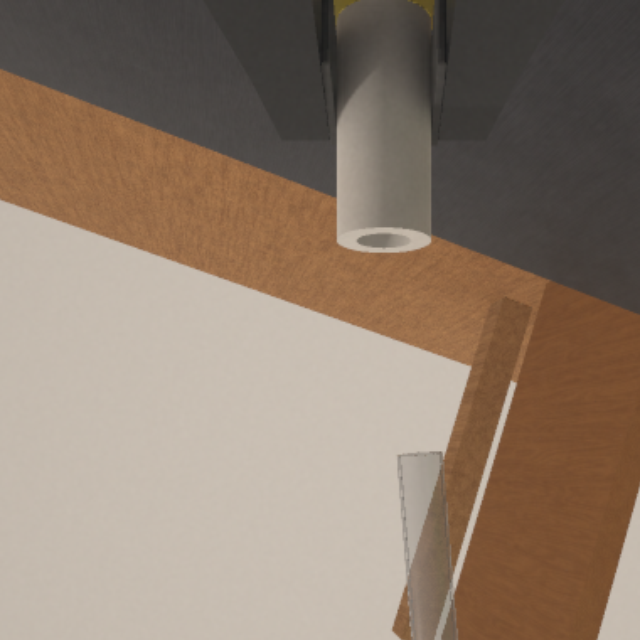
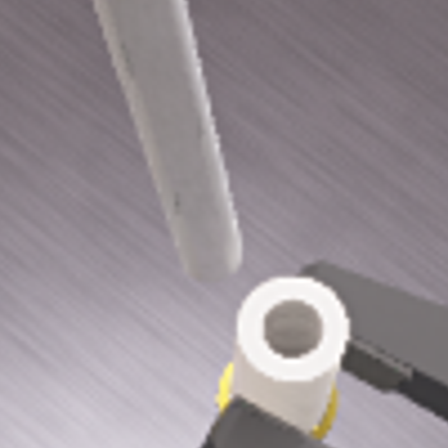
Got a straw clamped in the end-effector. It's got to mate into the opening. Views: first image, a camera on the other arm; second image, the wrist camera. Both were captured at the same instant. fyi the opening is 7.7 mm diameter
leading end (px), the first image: [419, 454]
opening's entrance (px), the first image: [384, 240]
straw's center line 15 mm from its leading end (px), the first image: [427, 553]
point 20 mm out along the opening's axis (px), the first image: [384, 384]
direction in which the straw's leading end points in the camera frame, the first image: [-0.08, -1.00, -0.03]
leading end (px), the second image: [211, 252]
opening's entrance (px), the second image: [292, 328]
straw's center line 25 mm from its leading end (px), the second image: [190, 178]
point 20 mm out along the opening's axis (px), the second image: [303, 276]
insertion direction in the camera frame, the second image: [0.07, 0.24, 0.97]
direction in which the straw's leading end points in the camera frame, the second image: [0.18, 0.20, 0.96]
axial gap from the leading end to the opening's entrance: 30 mm
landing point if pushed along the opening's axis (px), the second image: [204, 332]
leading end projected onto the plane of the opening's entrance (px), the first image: [419, 257]
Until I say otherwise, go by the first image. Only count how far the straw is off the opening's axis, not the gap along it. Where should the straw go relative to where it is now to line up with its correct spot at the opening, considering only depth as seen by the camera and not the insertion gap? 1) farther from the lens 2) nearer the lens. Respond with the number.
2
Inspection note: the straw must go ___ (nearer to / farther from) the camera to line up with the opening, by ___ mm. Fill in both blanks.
Nearer to, 9 mm
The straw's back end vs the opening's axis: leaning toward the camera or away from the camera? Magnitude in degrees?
5° away
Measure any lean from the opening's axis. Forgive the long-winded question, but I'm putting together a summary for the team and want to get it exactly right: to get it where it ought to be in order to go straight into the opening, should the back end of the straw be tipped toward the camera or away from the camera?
Toward
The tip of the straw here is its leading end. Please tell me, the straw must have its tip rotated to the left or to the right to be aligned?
To the right.
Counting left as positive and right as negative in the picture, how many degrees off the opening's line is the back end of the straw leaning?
-5°
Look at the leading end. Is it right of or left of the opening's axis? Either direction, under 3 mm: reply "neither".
right
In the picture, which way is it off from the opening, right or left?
right
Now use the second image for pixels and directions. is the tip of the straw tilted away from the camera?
yes
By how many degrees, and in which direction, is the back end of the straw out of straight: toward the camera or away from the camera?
3°, toward the camera
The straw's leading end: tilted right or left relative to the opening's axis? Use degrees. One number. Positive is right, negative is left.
6
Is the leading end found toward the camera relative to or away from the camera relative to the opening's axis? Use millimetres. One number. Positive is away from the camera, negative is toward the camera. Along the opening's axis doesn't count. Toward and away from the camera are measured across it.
-2
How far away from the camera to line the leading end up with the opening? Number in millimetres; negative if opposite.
2
